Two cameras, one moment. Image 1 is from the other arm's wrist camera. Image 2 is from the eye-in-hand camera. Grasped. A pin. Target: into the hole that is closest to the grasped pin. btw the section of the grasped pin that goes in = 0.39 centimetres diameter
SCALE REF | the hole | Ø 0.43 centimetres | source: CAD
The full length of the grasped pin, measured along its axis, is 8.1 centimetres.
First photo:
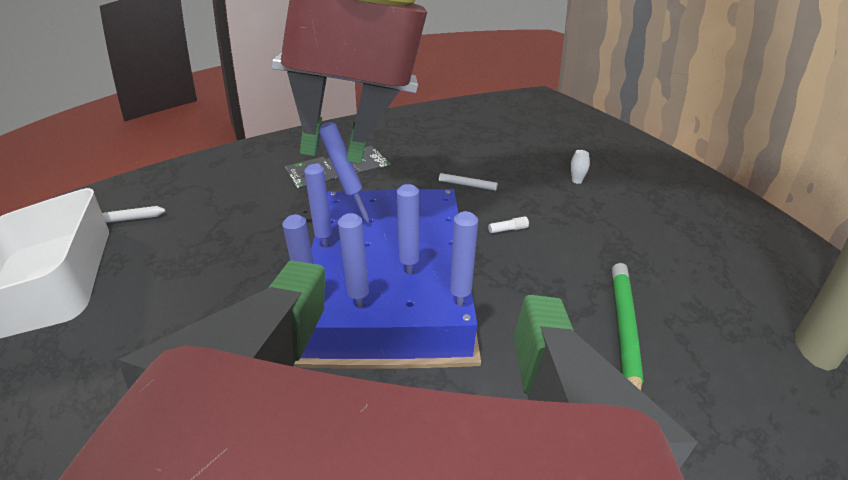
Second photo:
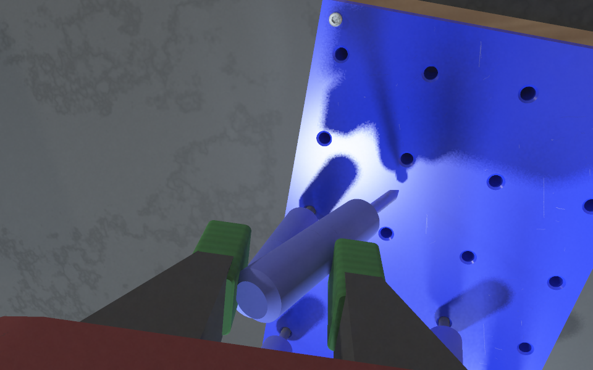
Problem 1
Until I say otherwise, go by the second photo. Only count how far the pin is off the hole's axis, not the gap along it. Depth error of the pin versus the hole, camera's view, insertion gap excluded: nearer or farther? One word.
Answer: farther
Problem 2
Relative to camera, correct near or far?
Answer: Near
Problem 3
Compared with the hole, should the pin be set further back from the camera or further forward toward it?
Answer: Further forward
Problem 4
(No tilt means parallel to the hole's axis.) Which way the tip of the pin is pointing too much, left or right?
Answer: It points too much to the right.
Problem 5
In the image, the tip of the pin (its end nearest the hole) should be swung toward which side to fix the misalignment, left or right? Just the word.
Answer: left
